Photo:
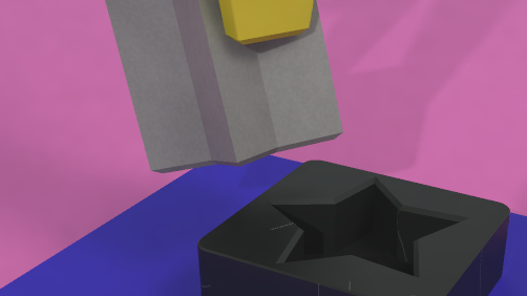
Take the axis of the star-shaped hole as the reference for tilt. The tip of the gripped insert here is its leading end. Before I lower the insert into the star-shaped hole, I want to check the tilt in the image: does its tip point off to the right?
Yes
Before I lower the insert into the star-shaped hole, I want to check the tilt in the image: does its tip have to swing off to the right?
No
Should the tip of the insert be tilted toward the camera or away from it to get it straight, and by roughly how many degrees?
Away from the camera, 16°
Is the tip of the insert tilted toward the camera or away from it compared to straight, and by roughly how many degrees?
Toward the camera, 16°
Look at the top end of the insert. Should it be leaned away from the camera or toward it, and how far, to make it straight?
Toward the camera, 16 degrees
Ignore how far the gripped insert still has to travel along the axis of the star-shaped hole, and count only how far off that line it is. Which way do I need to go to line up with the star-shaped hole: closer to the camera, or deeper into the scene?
Closer to the camera.
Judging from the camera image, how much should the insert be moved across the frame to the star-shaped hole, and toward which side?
24.3 mm toward the right
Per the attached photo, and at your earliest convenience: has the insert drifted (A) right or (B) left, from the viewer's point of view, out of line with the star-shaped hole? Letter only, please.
B
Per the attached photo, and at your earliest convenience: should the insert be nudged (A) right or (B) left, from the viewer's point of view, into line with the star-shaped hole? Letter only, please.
A
